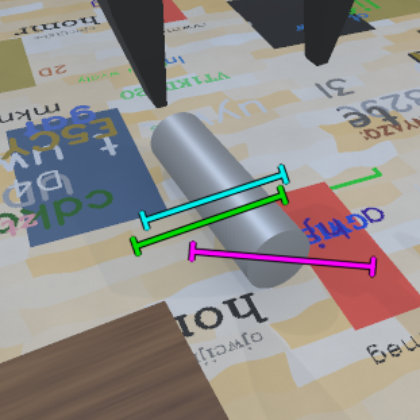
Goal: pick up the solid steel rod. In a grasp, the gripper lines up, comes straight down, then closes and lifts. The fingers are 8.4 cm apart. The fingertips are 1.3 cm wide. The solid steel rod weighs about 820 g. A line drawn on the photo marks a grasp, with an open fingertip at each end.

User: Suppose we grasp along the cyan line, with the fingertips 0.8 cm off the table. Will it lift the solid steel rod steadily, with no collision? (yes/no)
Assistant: yes
